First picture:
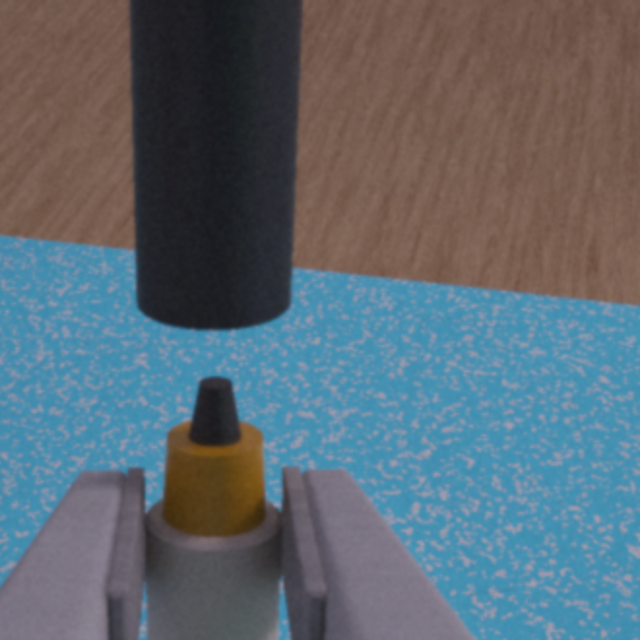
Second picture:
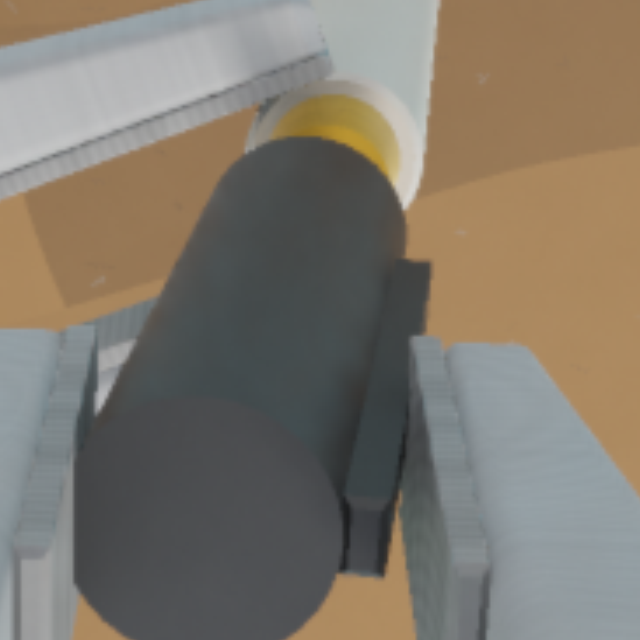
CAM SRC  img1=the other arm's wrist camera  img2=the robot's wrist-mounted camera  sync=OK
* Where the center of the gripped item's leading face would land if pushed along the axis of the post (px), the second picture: [312, 205]

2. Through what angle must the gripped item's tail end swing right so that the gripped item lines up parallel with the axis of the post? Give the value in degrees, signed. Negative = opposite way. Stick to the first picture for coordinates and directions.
0
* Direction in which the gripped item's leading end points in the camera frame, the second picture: [0.18, -0.37, 0.91]

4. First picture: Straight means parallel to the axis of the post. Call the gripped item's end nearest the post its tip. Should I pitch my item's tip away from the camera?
No.
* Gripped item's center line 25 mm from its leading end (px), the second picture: [267, 339]
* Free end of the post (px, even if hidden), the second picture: [321, 206]
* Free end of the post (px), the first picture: [215, 382]

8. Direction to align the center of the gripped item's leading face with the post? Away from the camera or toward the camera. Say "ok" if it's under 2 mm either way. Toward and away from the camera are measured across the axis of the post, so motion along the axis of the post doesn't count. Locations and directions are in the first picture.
ok

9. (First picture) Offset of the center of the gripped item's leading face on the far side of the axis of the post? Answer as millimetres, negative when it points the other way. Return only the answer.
-0.7
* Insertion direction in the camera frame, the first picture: [0.02, 0.87, 0.49]
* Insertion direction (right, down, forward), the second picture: [0.16, -0.36, 0.92]
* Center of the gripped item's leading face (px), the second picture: [305, 234]
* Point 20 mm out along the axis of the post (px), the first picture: [218, 181]
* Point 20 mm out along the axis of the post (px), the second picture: [303, 280]
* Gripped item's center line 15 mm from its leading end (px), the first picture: [214, 147]

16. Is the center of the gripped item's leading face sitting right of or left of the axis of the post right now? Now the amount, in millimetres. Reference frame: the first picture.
Left, 0.3 mm
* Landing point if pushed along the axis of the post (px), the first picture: [212, 384]
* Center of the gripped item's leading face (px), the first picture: [213, 304]

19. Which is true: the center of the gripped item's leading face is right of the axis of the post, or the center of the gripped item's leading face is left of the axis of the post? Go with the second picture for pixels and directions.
Left

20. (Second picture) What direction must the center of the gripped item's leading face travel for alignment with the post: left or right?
Right
